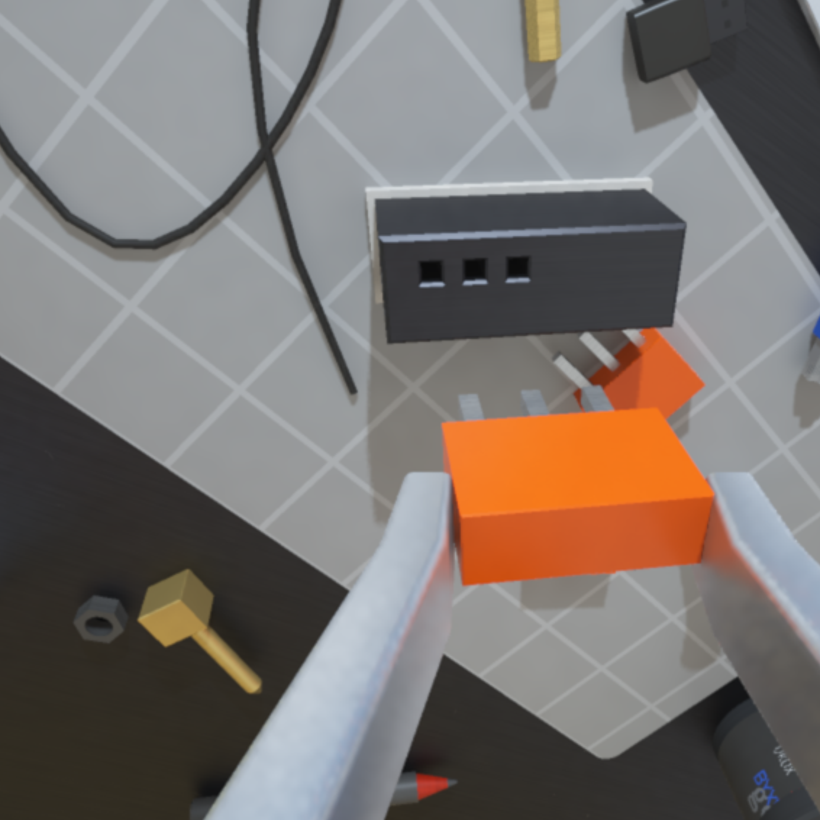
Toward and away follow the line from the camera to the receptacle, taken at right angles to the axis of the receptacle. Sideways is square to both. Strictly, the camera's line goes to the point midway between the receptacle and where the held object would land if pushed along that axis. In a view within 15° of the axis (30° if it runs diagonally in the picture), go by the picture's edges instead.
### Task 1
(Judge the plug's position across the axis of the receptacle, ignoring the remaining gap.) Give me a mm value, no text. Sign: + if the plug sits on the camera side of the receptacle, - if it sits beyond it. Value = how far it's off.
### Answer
1.4
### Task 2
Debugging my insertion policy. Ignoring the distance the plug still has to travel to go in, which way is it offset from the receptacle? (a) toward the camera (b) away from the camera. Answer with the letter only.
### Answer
a
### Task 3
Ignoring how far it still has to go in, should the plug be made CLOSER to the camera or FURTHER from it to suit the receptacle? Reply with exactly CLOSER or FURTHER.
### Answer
FURTHER
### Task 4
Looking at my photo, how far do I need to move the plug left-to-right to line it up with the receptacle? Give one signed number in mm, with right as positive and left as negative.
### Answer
-0.8 mm
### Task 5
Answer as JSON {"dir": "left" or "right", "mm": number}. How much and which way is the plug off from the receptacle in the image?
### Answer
{"dir": "right", "mm": 0.8}
